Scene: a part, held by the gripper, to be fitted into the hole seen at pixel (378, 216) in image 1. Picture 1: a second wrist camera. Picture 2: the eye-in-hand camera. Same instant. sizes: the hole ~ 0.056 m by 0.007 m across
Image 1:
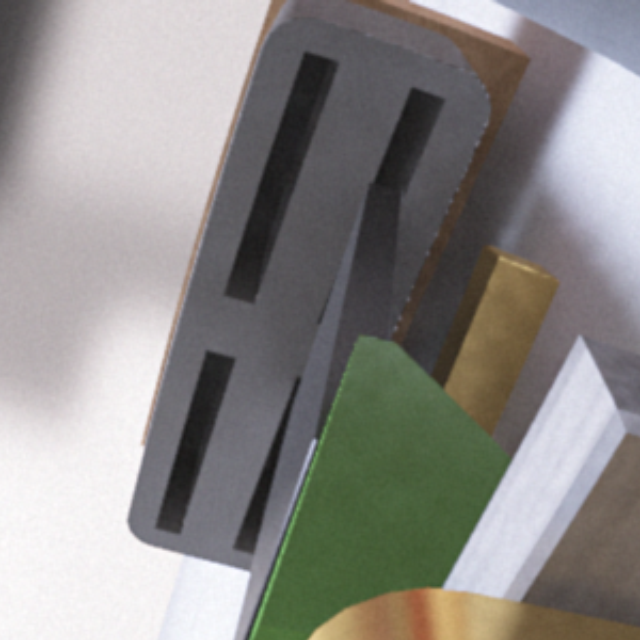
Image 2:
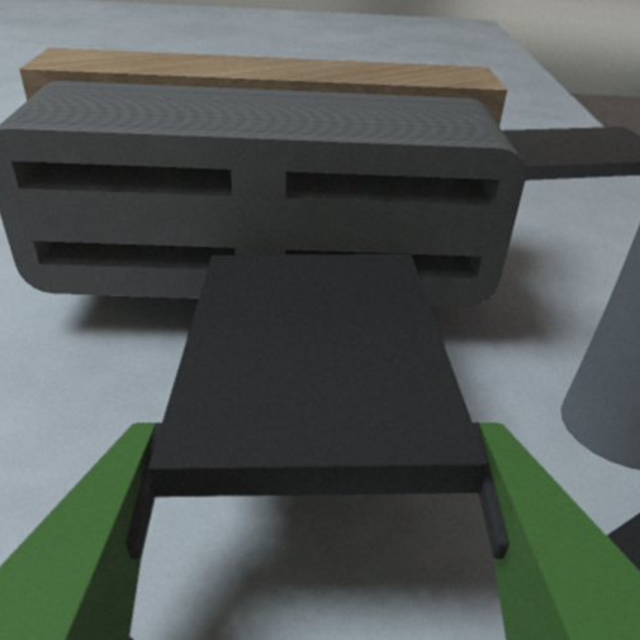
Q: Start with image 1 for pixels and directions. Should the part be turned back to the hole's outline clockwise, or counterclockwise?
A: clockwise
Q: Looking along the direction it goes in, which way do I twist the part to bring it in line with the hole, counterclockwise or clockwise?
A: Twist it 2.3° clockwise.
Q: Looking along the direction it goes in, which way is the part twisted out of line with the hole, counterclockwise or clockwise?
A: It's twisted 2.3° counterclockwise out of line.
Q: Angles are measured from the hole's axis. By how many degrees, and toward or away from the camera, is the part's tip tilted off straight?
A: 2.3 degrees, away from the camera.
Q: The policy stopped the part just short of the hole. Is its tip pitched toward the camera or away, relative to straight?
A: Its tip is pitched away from the camera.
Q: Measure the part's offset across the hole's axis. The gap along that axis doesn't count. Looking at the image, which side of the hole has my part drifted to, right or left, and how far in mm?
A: Left, 7.7 mm
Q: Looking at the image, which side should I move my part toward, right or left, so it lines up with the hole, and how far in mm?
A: Right, 7.7 mm
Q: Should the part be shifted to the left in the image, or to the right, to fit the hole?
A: It should be shifted to the right.
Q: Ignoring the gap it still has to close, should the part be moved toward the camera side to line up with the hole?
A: Yes
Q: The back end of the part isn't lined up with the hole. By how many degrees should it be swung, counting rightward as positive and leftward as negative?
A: +4.5°
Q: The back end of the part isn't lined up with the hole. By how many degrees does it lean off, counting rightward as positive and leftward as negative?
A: -4.5°
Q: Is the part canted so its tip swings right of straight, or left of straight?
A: Right
